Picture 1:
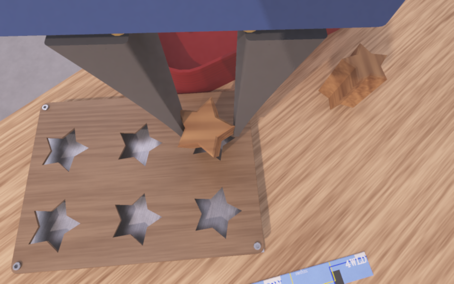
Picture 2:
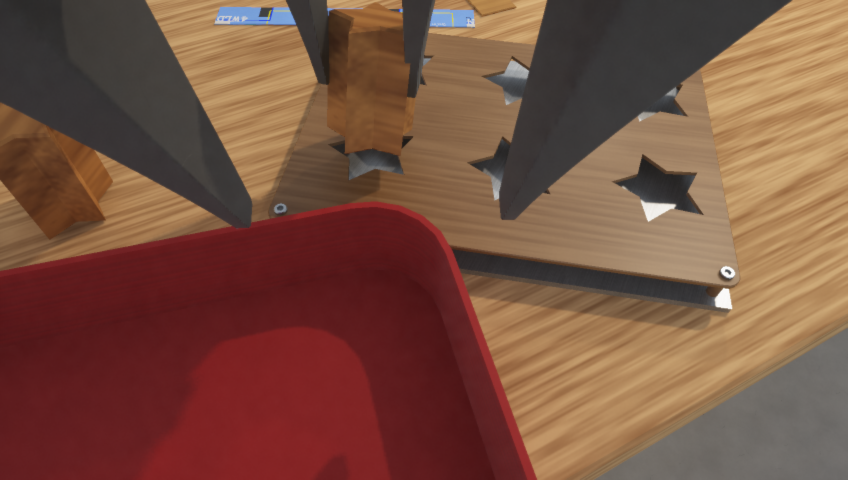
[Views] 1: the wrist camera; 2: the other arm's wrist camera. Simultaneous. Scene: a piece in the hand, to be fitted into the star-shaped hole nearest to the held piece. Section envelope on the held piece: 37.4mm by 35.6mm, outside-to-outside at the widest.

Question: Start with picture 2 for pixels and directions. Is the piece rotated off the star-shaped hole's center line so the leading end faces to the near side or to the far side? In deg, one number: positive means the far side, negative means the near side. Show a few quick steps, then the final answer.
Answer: If it were straight, the piece would be seen about 47° from end-on
It's seen about 60° from end-on
Its top leans 60 - 47 = 13° to the far side, so its leading end points to the near side
So: -13

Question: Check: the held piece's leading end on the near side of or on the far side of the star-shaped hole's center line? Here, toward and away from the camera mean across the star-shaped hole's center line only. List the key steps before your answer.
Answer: Picture 2: leading end at (370, 137), star-shaped hole at (372, 150)
Picture 1: leading end at (210, 133), star-shaped hole at (211, 139)
Let g be the gap along the axis, d the offset away from picture 2's camera, and s the offset to the right in picture 2
s ≈ -0.5 mm
In picture 2 it looks 5.6 mm out along the axis: 0.71 g + 0.7 d = 5.6
In picture 1 it looks 4.5 mm out along the axis: 0.32 g - 0.94 d - 0.14 s = 4.5
Solving: g = 9.4 mm, d = -1.5 mm
So: near side

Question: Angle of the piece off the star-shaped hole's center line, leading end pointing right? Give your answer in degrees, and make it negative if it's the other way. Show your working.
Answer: Leading end at (370, 137)
50 mm back along its center line: (378, 21)
If it were straight, that would be at (363, 36)
The difference has a component of 15.9 px right
At about 2.69 px/mm, that's 15.9 / 2.69 = 5.9 mm
Its top leans asin(5.9 / 50) = 7° that way, so its leading end points left
So: -7
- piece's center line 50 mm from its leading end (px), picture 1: (202, 127)
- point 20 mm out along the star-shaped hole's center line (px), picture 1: (210, 131)
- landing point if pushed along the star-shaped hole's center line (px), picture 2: (371, 152)
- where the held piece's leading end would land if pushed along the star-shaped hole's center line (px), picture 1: (211, 137)
